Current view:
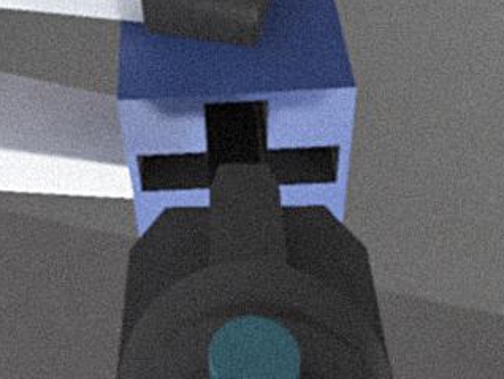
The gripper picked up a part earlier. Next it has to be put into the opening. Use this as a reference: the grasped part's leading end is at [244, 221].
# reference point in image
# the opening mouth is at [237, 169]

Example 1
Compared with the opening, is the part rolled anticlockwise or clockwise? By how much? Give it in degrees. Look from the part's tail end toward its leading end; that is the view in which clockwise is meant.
0°
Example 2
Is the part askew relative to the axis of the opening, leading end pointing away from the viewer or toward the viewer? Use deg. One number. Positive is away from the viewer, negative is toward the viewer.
8
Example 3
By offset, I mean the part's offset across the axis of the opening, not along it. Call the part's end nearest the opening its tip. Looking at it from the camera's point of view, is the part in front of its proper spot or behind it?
front
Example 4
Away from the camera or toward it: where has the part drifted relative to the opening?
Toward it
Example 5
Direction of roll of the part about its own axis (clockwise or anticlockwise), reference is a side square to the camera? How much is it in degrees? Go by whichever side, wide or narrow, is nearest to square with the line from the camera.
Clockwise, 1°
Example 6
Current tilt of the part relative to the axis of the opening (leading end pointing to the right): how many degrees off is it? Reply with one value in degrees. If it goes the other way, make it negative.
2
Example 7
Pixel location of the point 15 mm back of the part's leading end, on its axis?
[249, 333]
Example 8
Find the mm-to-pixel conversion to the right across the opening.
7.7
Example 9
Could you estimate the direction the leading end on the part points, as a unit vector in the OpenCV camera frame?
[0.07, -0.55, 0.83]
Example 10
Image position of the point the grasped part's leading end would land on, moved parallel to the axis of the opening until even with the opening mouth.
[237, 145]
